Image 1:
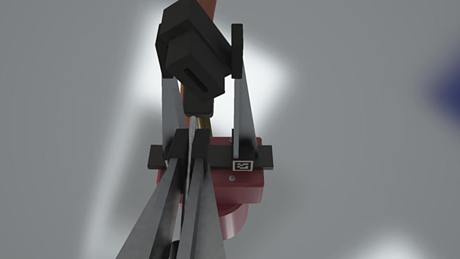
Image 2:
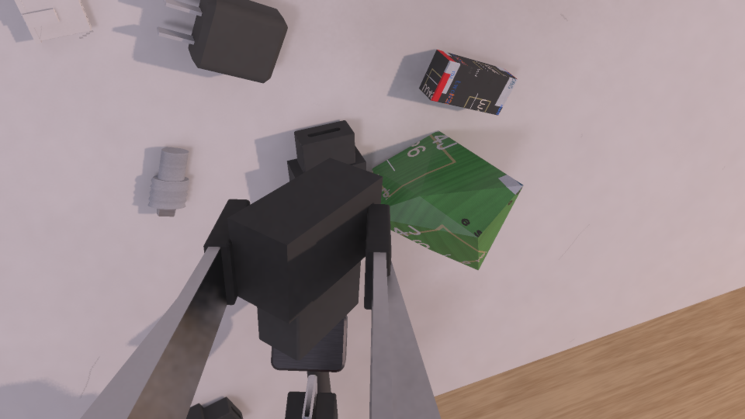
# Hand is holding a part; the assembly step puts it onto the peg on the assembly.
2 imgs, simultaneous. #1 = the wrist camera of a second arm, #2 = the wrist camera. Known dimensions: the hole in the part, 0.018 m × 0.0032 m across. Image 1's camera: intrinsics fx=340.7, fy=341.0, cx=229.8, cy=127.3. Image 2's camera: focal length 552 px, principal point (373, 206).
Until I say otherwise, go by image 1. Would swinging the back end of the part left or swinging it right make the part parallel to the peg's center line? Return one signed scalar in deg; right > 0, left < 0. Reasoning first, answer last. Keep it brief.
Leading end at (196, 80)
30 mm back along its center line: (198, 42)
If it were straight, that would be at (199, 40)
The difference has a component of 0.9 px left
At about 1.88 px/mm, that's 0.9 / 1.88 = 0.5 mm
Its back end leans asin(0.5 / 30) = 1° that way, so its leading end points right
Answer: 1

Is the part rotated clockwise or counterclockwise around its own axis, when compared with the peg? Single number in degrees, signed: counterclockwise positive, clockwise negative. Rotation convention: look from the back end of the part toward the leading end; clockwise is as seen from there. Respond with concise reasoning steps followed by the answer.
Across its leading end, its midline runs from (184, 87) to (209, 74)
Matched to the peg, that would run from (181, 81) to (211, 80)
So it's rolled about 32° clockwise
Answer: -32

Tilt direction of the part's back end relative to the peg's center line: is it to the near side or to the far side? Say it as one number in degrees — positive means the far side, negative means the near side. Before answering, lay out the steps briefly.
Leading end at (196, 80)
30 mm back along its center line: (198, 42)
If it were straight, that would be at (199, 40)
The difference has a component of 2.7 px to the far side
At about 1.48 px/mm, that's 2.7 / 1.48 = 1.8 mm
Its back end leans asin(1.8 / 30) = 3° that way, so its leading end points to the near side
Answer: 3

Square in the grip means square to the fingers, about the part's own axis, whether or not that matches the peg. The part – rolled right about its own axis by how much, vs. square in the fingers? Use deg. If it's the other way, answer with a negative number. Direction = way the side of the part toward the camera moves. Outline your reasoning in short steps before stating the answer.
Across its leading end, its midline runs from (184, 87) to (209, 74)
Square in the fingers, that would run from (181, 81) to (211, 80)
So it's rolled about 32° left
Answer: -32

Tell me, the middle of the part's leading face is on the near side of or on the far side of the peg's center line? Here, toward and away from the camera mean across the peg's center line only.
near side

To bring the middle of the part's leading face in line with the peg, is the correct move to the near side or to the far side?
far side
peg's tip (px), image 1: (194, 126)
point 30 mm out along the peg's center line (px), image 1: (198, 80)
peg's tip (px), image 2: (309, 394)
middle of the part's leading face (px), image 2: (310, 320)
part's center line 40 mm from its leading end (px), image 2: (311, 204)
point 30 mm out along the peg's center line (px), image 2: (308, 315)
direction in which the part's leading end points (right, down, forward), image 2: [-0.06, 0.85, 0.52]
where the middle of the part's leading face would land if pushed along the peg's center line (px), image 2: (311, 372)
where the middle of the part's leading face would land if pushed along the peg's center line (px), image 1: (193, 114)

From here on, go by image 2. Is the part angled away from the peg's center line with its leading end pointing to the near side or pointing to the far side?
far side

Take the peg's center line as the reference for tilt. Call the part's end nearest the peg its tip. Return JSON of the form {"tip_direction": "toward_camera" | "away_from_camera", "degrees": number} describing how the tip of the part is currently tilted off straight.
{"tip_direction": "away_from_camera", "degrees": 4}
